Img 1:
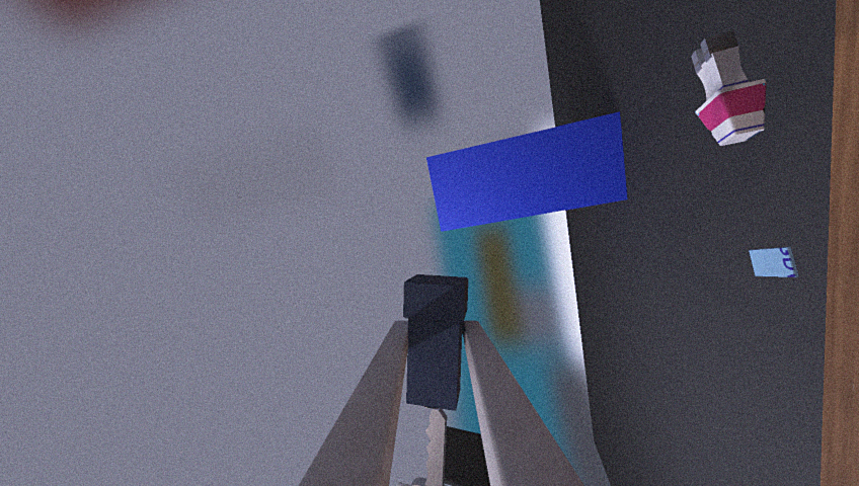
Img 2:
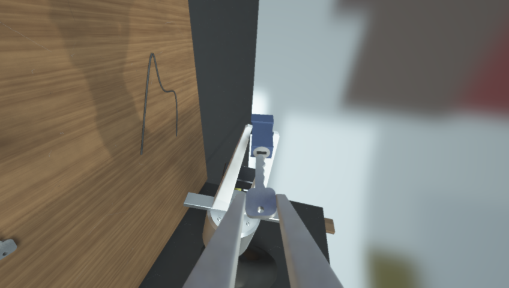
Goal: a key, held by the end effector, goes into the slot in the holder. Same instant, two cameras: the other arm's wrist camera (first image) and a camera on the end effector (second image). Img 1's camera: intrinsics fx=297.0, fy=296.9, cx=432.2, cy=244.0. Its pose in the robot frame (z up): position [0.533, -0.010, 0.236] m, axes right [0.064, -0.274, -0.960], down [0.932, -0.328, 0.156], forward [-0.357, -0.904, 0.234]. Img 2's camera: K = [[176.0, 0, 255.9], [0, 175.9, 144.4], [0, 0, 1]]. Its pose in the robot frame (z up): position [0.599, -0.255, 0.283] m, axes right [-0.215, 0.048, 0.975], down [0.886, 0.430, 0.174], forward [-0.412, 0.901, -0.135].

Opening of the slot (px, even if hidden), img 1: (434, 397)
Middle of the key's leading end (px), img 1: (436, 407)
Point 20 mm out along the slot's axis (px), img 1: (432, 450)
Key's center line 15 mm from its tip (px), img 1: (435, 447)
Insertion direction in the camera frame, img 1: [0.03, -1.00, -0.05]
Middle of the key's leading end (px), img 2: (260, 155)
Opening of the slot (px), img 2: (261, 152)
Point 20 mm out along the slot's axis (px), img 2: (261, 172)
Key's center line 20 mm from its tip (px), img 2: (260, 177)
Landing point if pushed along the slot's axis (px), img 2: (260, 151)
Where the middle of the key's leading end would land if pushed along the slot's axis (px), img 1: (437, 396)
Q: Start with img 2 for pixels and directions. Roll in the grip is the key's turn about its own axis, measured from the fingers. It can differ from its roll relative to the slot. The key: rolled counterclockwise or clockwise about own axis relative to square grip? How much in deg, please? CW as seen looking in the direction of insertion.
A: 3 degrees counterclockwise
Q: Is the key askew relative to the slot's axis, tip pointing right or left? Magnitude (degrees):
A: 0 degrees
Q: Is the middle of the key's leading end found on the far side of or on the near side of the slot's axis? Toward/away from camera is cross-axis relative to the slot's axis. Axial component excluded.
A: Near side
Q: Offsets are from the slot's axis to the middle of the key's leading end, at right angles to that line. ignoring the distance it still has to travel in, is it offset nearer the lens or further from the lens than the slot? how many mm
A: nearer the lens, 1.0 mm
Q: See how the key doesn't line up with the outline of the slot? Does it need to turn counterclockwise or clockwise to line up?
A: clockwise
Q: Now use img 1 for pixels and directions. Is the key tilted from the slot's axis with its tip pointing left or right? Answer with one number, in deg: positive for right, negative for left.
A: 1
